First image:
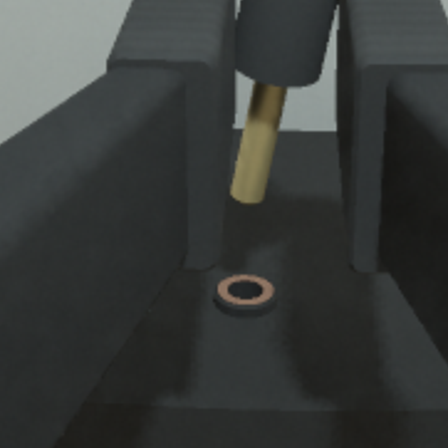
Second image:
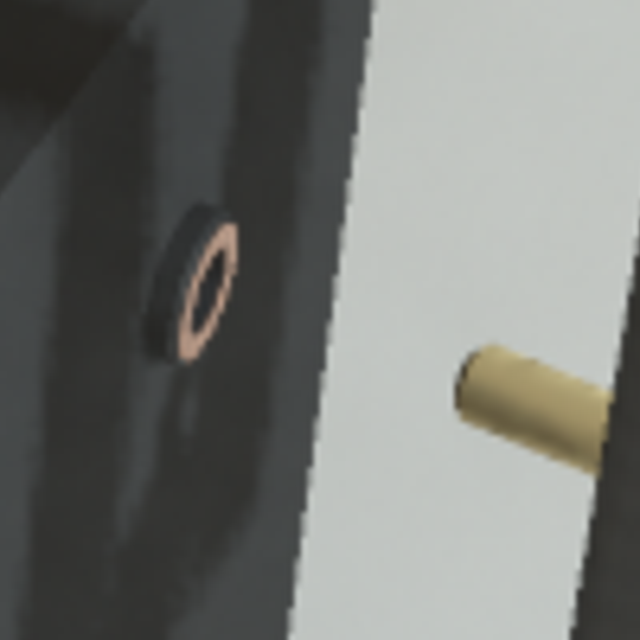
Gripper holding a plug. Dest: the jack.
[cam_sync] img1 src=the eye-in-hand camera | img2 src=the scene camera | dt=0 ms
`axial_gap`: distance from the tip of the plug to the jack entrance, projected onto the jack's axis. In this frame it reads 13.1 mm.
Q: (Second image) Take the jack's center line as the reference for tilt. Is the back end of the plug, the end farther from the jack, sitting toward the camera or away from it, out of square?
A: Toward the camera
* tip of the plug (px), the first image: (246, 198)
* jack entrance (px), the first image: (245, 289)
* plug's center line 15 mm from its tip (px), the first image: (270, 89)
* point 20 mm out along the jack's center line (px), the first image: (249, 147)
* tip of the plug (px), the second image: (467, 377)
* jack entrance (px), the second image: (208, 291)
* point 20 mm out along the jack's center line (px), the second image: (605, 428)
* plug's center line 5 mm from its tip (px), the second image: (562, 417)
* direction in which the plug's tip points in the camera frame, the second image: [-0.82, -0.31, 0.48]
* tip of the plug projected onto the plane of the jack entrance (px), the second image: (210, 288)
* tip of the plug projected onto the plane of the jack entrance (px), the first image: (243, 289)
